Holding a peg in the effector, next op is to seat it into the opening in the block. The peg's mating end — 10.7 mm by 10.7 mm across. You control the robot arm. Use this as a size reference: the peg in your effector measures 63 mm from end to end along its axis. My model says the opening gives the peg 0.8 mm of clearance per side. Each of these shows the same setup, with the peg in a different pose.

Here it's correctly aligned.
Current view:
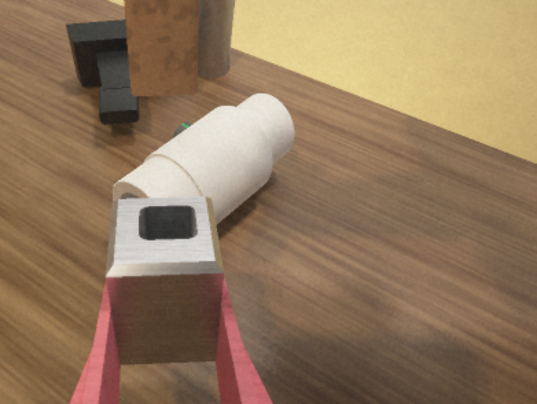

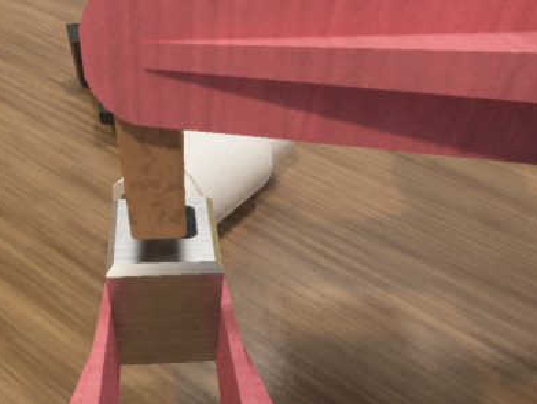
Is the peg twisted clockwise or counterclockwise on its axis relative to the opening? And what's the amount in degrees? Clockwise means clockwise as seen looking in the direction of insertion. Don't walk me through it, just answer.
clockwise, 1 deg
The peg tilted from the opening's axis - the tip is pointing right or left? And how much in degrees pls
right, 2 deg
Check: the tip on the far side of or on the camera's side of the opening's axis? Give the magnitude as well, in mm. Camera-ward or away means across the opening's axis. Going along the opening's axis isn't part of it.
camera's side, 5.0 mm
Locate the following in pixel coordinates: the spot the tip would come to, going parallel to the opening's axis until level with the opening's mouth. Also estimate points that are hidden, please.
[159, 236]

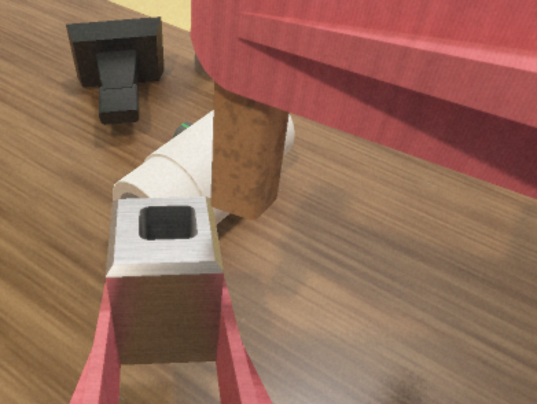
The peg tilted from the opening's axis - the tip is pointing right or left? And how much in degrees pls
right, 1 deg
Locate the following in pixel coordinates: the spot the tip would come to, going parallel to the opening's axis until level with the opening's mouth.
[241, 221]

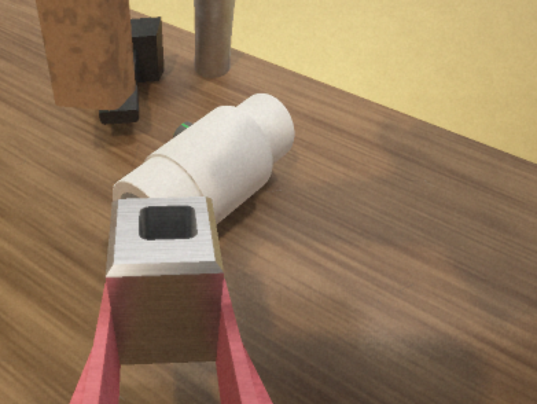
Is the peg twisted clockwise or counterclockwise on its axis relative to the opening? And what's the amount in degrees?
clockwise, 17 deg
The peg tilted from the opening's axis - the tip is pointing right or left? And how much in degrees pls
0 deg
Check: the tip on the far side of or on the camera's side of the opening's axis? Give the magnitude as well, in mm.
camera's side, 3.1 mm
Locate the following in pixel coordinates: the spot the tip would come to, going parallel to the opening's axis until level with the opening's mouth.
[114, 234]

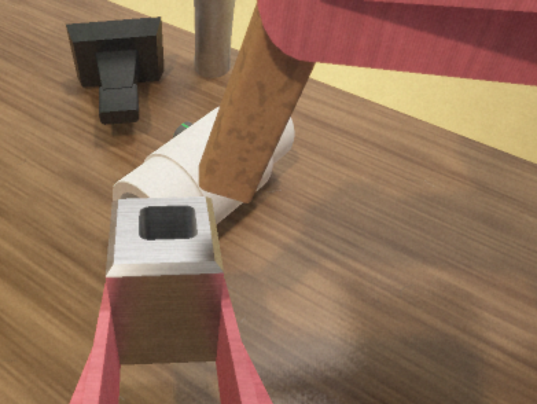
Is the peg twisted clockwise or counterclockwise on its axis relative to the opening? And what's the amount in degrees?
clockwise, 4 deg
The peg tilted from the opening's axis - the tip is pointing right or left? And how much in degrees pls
left, 17 deg
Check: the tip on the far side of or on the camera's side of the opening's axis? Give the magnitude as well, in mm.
far side, 1.0 mm
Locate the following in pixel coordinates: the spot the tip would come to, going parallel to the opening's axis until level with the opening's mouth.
[221, 220]

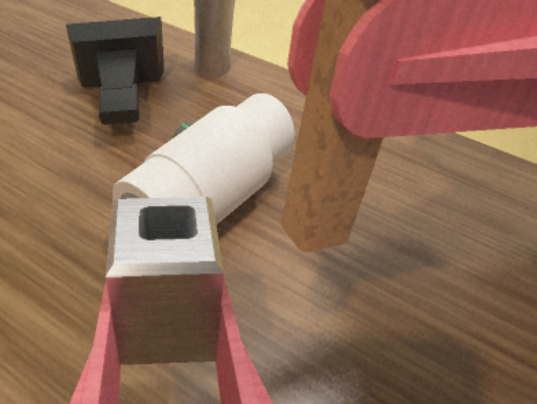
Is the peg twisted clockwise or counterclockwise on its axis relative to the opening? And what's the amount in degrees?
counterclockwise, 15 deg
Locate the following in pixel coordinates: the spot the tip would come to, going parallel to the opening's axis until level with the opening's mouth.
[313, 233]

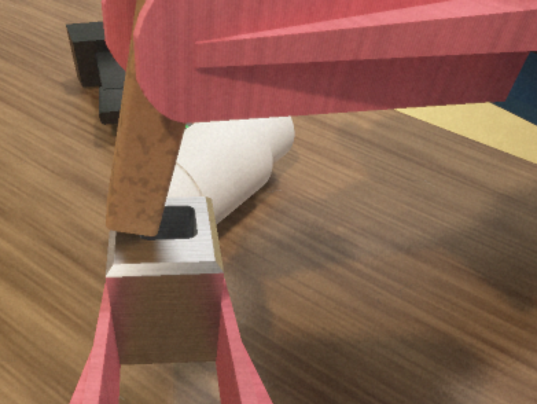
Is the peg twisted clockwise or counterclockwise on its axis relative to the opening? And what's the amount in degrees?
counterclockwise, 2 deg
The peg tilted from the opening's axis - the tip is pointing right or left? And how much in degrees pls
left, 14 deg
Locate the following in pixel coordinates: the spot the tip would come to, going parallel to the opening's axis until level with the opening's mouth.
[132, 223]
